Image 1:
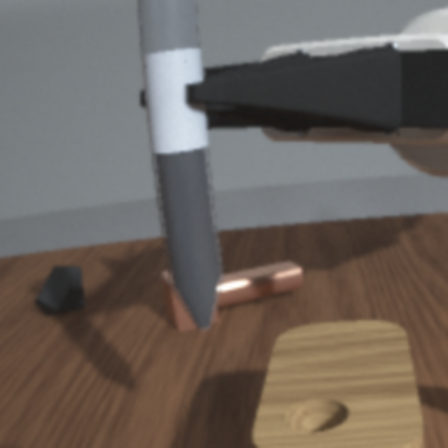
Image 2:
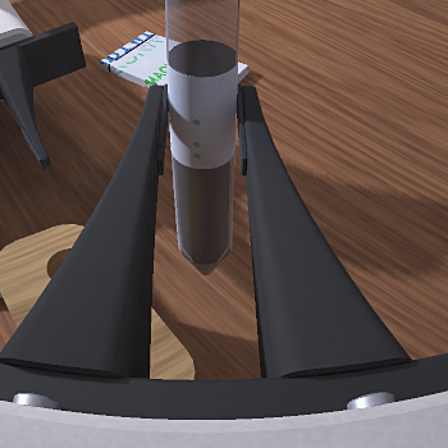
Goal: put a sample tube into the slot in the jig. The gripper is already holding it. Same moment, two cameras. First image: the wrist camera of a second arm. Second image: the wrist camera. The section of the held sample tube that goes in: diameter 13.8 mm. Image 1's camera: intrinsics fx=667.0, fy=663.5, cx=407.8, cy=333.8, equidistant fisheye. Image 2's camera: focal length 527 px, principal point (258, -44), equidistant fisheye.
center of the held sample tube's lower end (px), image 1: (204, 328)
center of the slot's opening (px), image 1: (316, 415)
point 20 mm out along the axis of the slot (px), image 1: (306, 331)
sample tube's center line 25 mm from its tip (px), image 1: (190, 234)
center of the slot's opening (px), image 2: (70, 266)
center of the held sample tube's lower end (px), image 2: (205, 270)
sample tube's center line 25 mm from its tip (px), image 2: (204, 212)
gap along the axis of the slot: 10.7 mm
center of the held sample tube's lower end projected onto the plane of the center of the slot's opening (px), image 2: (206, 290)
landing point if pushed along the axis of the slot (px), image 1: (210, 366)
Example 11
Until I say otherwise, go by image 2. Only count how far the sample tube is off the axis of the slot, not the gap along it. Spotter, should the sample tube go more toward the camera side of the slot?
No
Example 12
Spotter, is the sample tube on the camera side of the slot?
Yes
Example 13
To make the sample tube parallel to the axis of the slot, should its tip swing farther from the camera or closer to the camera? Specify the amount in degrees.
0 degrees
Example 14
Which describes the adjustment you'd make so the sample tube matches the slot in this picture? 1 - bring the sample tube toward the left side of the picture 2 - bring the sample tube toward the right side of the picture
1
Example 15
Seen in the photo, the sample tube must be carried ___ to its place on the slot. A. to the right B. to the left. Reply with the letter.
B
